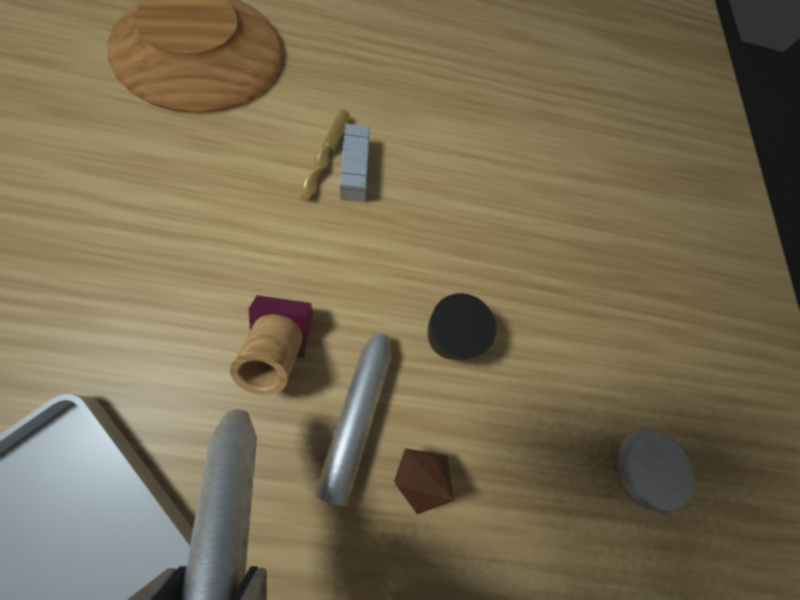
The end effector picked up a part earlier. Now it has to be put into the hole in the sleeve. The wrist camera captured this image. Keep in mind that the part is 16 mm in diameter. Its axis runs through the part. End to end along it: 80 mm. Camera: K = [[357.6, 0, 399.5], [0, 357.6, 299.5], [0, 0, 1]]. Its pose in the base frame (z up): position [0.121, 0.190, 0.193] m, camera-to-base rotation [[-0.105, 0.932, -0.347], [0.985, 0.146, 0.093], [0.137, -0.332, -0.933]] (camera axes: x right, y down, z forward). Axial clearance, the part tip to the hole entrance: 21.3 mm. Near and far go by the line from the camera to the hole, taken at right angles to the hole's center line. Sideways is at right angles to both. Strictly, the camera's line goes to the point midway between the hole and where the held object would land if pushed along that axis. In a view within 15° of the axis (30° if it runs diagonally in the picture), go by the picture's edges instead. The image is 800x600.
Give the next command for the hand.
Swing the part's back end 16 degrees left and 5 degrees closer to the camera, pivoting on its leading end. Shift the part 1.3 mm right. Then guide it straight in.

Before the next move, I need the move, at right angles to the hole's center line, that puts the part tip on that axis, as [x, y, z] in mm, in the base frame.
[0.0, 1.4, 0.0]

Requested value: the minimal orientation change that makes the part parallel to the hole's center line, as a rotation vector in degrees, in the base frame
[8, -10, -11]

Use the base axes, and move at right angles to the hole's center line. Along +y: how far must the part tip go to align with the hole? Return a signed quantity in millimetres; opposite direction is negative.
1.4

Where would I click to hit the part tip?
[236, 415]

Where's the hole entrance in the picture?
[258, 375]

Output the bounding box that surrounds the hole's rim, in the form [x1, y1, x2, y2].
[239, 361, 278, 389]

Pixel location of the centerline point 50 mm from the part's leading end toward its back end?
[216, 574]

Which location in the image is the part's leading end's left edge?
[224, 414]

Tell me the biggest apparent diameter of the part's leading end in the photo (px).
25 px

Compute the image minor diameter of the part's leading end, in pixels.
11 px

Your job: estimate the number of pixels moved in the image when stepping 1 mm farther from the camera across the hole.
1.6

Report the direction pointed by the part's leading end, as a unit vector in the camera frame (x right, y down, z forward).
[-0.19, -0.70, 0.69]

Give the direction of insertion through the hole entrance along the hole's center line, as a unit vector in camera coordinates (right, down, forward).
[0.00, -0.55, 0.83]

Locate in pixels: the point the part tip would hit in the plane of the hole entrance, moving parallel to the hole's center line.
[255, 375]

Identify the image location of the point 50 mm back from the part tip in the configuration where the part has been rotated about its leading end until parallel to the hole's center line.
[165, 567]
